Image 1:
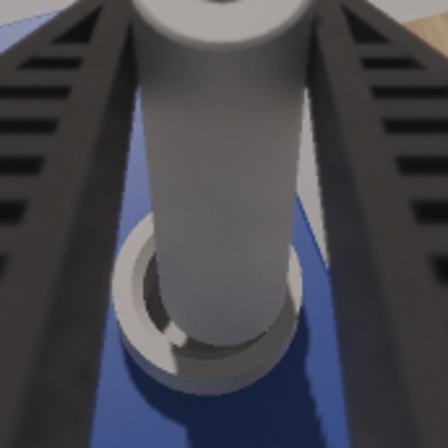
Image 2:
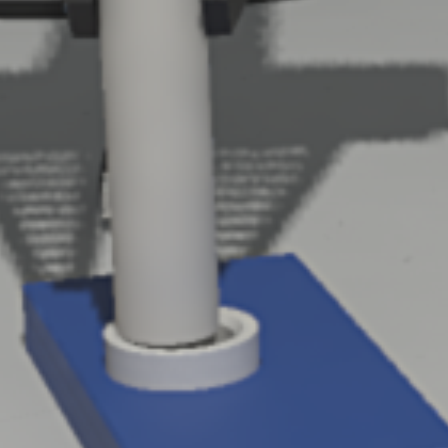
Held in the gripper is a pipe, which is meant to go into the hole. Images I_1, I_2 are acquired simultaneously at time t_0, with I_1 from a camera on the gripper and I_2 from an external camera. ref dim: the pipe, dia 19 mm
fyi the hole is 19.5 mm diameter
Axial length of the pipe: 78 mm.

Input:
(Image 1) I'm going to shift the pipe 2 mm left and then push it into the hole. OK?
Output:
Yes. It's already straight, so go ahead.

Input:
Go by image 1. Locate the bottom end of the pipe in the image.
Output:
[223, 282]

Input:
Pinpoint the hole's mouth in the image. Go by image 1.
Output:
[207, 282]

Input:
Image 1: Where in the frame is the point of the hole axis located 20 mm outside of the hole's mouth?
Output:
[207, 226]

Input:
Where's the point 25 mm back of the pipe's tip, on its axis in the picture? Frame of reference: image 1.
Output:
[223, 206]

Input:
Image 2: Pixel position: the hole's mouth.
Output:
[181, 329]

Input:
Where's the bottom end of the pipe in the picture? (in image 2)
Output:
[168, 327]

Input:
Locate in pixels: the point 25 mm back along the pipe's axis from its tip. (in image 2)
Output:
[161, 197]

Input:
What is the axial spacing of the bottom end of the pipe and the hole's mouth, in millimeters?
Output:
0 mm

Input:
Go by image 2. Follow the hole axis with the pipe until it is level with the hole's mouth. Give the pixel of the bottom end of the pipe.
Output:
[168, 329]

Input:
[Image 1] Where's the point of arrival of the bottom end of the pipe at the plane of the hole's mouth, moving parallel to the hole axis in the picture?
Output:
[223, 283]

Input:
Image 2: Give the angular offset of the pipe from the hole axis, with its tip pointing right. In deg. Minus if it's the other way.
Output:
0
